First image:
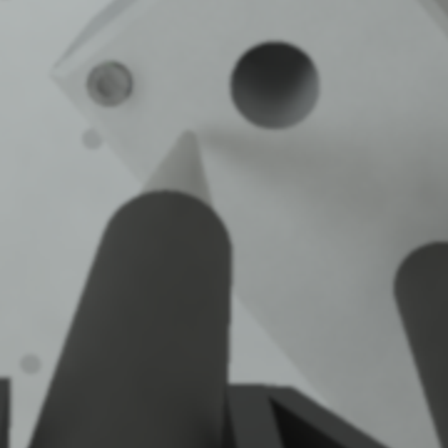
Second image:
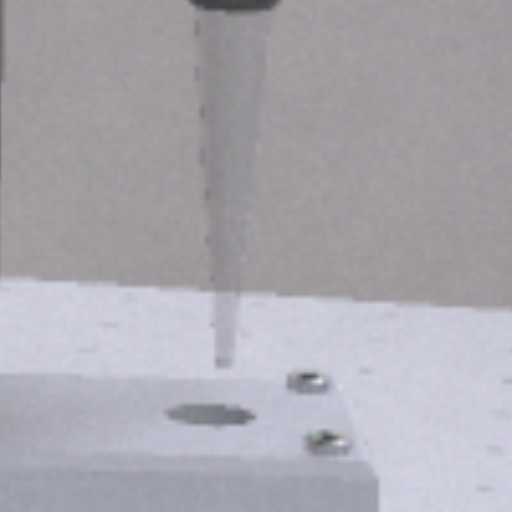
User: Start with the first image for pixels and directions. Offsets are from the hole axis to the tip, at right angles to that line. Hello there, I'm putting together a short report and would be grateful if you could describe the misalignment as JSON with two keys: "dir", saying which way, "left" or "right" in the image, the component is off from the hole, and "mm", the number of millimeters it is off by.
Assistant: {"dir": "left", "mm": 10}

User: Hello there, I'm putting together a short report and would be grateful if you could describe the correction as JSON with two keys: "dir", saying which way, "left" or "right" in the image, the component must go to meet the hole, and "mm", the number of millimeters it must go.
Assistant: {"dir": "right", "mm": 10}

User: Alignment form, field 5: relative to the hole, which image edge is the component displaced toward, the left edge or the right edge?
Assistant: Left edge

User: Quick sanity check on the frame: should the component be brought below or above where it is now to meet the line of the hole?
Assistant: Above

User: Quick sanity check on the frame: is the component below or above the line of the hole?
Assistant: Below

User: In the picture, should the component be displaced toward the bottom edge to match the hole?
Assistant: No
